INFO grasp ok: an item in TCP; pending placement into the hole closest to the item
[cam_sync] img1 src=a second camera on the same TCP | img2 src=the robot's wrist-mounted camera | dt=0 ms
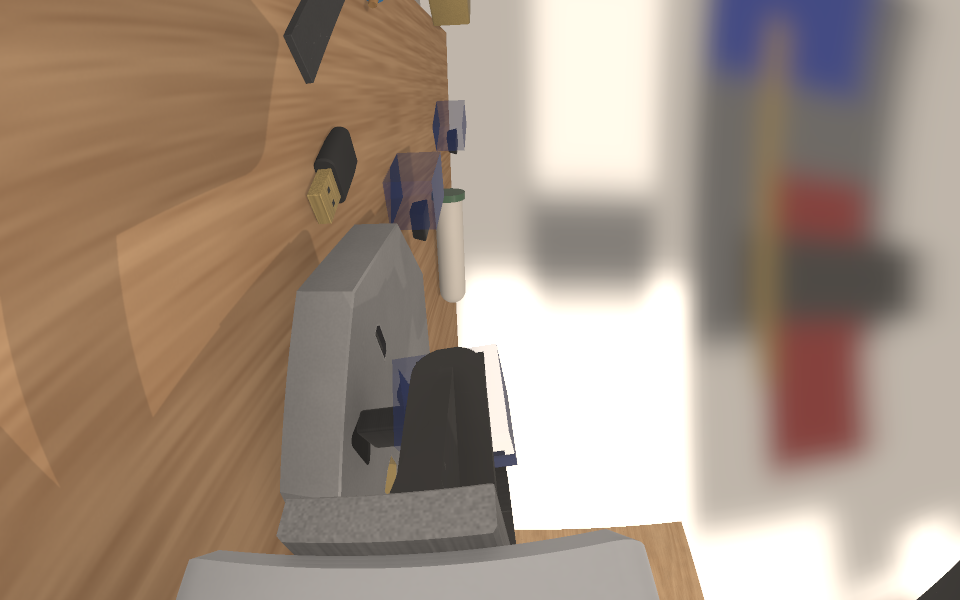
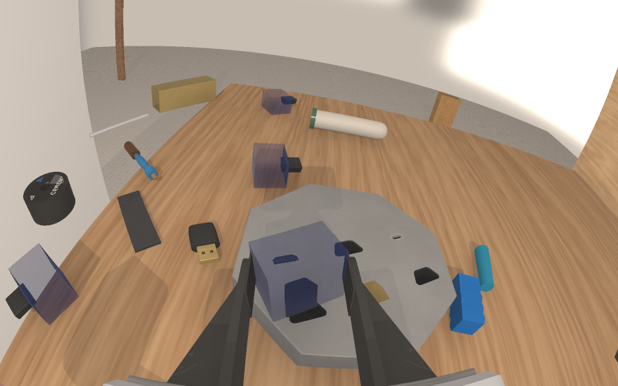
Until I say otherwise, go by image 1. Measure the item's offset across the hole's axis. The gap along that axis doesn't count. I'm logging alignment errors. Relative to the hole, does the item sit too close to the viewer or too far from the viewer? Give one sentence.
It sits too close to the viewer.
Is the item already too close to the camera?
Yes
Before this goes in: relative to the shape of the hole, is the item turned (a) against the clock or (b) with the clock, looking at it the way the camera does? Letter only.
a
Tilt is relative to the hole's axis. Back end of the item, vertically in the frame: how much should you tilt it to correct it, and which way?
10°, down
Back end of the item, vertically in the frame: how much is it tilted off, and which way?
10°, up
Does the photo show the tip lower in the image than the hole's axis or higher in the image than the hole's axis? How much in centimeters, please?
Higher, 0.3 cm
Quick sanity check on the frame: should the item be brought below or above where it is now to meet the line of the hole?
Below
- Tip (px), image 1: [366, 428]
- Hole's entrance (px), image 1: [363, 439]
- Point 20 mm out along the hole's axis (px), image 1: [431, 443]
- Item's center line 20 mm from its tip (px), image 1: [435, 420]
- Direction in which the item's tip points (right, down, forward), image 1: [-0.98, 0.17, 0.07]
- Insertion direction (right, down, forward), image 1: [-1.00, -0.01, 0.07]
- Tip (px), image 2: [298, 307]
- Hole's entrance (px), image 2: [306, 310]
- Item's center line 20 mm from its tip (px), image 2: [298, 281]
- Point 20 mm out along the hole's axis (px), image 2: [313, 288]
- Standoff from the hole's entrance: 0.2 cm
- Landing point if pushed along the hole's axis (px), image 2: [298, 308]
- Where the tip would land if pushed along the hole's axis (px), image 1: [361, 427]
